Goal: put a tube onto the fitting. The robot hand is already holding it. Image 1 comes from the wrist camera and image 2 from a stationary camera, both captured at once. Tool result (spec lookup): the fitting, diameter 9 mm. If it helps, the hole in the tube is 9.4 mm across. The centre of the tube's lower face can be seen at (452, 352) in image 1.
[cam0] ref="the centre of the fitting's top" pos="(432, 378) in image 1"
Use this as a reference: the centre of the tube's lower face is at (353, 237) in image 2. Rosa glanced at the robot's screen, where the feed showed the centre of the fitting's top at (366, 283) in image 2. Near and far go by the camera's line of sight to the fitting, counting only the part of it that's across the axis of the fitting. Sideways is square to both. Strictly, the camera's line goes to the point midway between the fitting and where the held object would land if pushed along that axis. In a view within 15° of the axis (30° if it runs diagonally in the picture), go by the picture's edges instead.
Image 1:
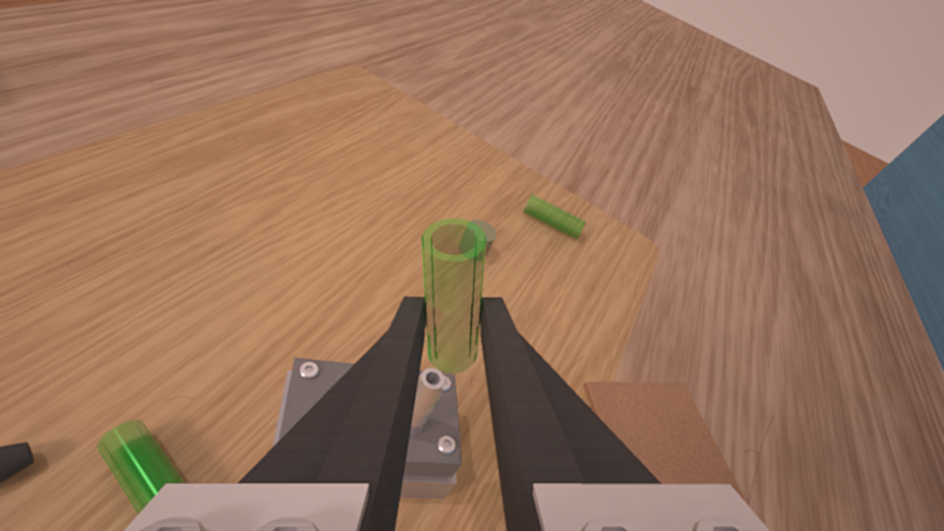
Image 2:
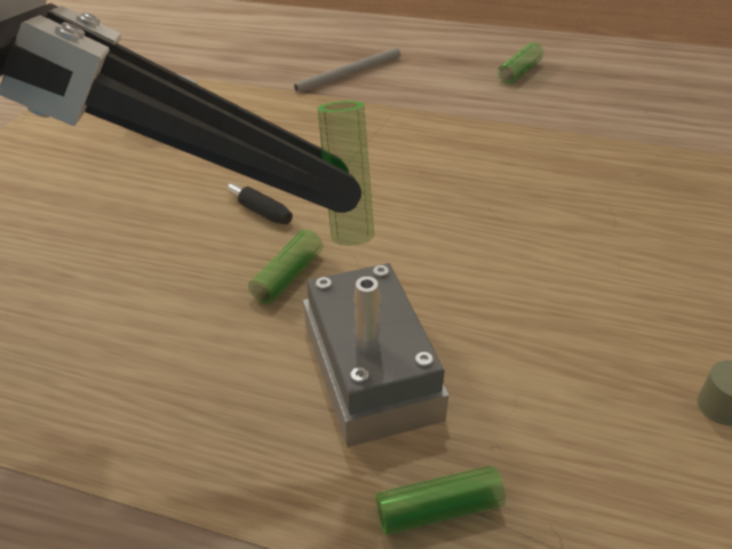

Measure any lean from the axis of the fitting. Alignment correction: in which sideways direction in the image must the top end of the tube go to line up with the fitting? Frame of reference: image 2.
Right
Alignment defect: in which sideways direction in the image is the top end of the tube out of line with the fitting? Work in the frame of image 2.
Left
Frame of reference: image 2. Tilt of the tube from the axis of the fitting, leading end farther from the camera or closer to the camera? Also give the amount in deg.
16° closer
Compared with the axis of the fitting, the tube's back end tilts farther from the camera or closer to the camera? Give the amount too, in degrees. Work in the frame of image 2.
16° farther
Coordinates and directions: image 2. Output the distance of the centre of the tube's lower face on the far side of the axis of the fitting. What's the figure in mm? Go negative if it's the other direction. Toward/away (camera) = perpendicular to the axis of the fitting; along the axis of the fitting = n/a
-0.8
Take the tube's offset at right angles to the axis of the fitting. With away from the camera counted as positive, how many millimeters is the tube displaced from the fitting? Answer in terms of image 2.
-0.8 mm
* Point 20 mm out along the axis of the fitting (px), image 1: (453, 339)
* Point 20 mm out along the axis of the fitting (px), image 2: (366, 235)
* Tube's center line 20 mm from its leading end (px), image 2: (347, 173)
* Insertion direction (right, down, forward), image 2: [0.01, 0.74, 0.67]
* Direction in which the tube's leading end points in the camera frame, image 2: [0.08, 0.90, 0.44]
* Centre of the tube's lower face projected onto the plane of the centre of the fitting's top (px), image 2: (354, 285)
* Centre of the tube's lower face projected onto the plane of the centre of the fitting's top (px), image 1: (432, 390)
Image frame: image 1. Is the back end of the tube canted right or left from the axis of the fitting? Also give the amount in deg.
15° left
